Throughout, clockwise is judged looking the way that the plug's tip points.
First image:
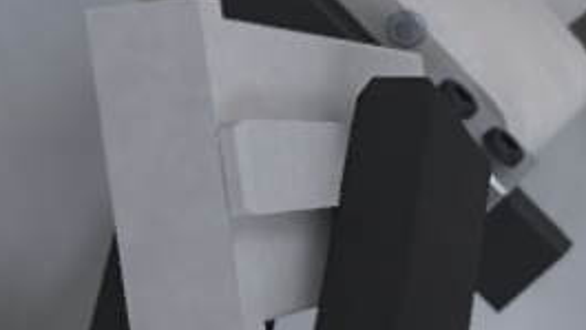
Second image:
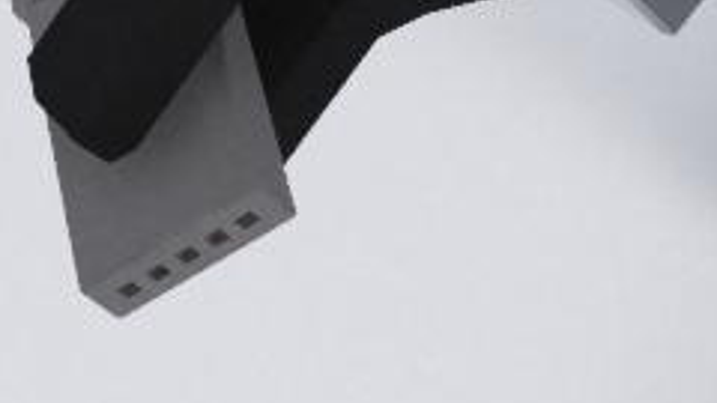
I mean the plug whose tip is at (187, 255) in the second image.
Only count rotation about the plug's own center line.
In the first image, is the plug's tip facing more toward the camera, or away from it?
away

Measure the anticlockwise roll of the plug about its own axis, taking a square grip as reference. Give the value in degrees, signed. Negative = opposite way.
7
